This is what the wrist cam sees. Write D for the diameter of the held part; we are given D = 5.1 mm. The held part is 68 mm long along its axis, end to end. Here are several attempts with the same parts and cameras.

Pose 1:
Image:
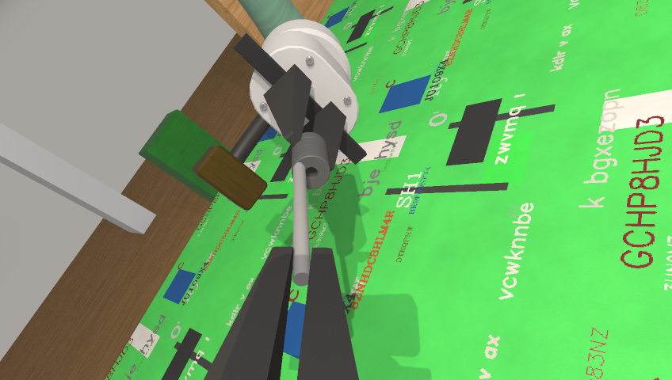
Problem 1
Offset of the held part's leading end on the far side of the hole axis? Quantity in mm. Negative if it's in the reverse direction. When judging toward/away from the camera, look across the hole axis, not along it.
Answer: -5
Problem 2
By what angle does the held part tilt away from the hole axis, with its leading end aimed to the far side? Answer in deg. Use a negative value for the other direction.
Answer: 0.0
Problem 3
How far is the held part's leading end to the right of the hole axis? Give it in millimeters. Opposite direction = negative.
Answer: -5
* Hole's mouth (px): [311, 173]
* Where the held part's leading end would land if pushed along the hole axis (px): [299, 162]
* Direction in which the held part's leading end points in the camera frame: [-0.09, -0.52, 0.85]

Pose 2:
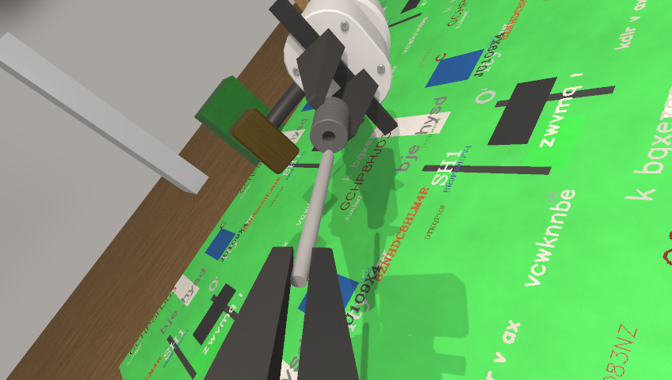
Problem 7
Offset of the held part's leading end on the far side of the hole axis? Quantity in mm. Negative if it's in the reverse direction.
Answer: 1
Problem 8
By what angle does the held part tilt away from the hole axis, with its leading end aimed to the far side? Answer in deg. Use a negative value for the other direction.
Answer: -2.9
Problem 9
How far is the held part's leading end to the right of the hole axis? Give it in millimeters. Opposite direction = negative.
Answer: 1
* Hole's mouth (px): [328, 137]
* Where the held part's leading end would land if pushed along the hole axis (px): [331, 138]
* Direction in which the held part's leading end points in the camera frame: [0.11, -0.60, 0.79]

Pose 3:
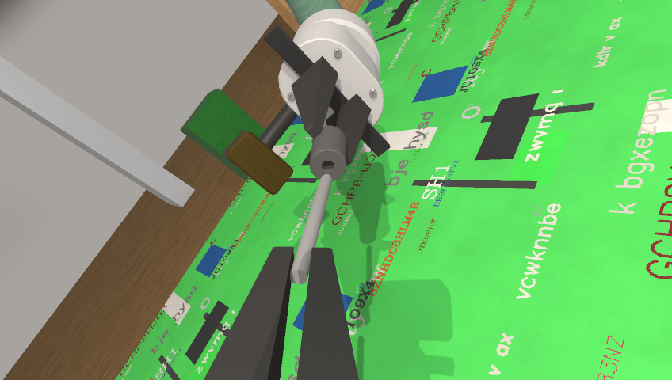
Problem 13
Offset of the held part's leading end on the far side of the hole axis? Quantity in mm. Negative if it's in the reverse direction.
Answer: -1
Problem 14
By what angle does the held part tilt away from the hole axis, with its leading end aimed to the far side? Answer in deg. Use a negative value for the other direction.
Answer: 7.5
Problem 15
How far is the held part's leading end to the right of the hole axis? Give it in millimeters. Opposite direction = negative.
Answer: 0
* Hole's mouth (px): [328, 166]
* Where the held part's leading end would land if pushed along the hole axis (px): [327, 164]
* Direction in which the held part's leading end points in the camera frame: [0.09, -0.44, 0.90]

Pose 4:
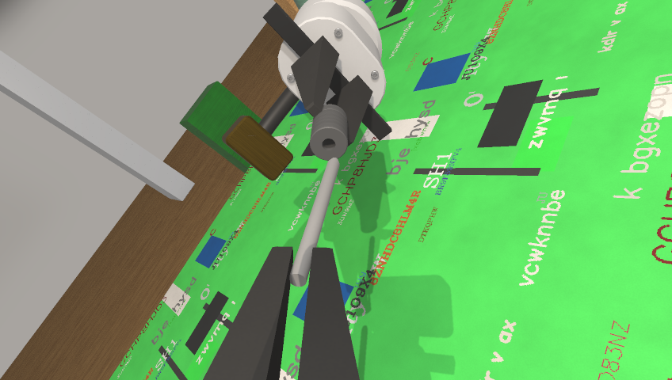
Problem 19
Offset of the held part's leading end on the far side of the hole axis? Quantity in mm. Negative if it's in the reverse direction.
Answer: 1
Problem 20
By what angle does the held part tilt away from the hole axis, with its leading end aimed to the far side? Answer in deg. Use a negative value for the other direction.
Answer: 0.2
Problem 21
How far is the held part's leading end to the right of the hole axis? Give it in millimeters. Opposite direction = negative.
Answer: 3
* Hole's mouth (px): [328, 144]
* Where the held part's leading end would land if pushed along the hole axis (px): [335, 147]
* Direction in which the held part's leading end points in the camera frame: [0.15, -0.55, 0.82]

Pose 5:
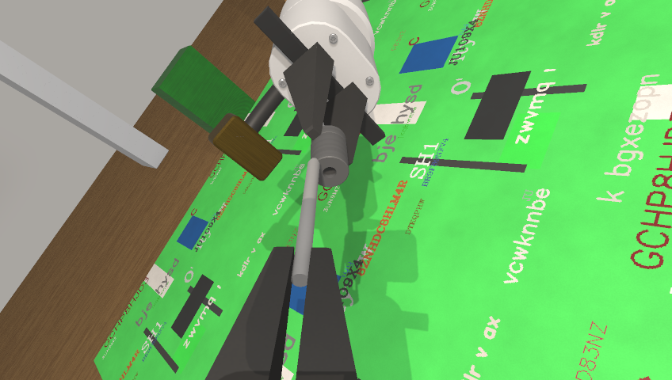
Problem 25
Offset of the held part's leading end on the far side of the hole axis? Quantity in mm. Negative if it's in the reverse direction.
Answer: -6
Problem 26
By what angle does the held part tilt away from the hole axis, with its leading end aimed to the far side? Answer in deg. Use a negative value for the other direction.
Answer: 6.3
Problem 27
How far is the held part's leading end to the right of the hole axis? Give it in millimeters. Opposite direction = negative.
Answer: -7
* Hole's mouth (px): [329, 172]
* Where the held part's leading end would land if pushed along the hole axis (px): [314, 160]
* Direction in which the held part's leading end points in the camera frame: [0.01, -0.55, 0.83]

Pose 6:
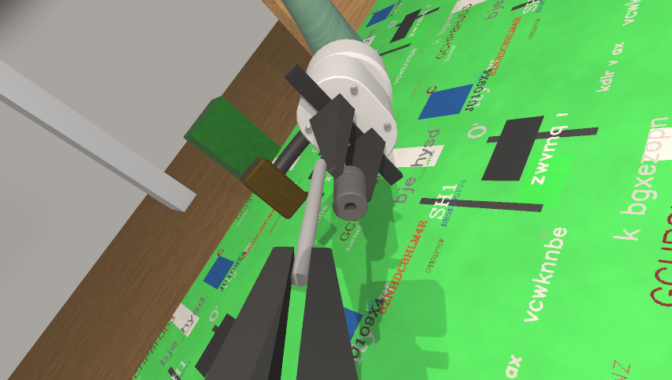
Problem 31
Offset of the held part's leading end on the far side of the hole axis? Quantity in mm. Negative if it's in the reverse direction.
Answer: -30
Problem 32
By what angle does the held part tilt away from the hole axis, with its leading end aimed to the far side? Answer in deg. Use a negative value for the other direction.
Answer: 0.4
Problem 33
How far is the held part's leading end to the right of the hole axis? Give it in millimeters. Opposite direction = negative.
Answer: -13
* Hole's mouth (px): [350, 207]
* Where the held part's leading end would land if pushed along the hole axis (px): [322, 152]
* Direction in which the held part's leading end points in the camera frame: [0.06, -0.54, 0.84]

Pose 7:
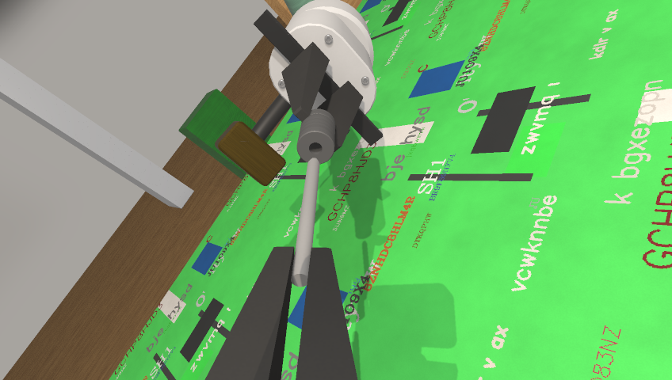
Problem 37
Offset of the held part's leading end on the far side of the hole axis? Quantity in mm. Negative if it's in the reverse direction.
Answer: 0
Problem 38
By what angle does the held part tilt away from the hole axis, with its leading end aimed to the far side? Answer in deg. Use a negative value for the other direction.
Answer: 0.0
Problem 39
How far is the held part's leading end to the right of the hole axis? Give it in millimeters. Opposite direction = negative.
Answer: 0
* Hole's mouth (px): [315, 148]
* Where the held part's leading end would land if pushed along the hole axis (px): [315, 148]
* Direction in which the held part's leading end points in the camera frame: [0.01, -0.55, 0.83]

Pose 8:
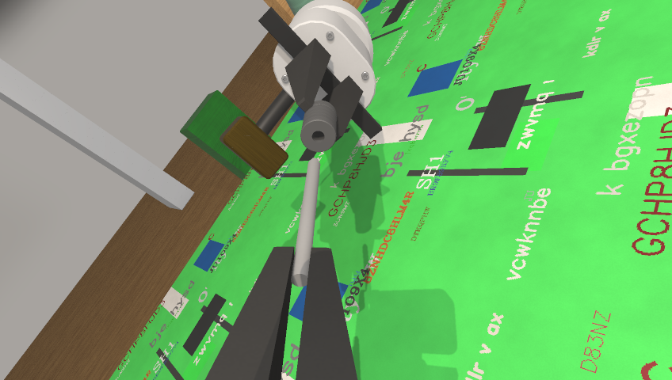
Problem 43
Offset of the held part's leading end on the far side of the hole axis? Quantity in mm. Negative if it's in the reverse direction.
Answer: 0
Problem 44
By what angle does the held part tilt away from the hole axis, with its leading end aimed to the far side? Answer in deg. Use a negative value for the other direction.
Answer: -0.4
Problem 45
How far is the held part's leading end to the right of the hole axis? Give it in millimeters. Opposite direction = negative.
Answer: 0
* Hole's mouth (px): [318, 136]
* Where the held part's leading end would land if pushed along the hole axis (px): [317, 136]
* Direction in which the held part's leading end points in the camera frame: [0.01, -0.55, 0.83]
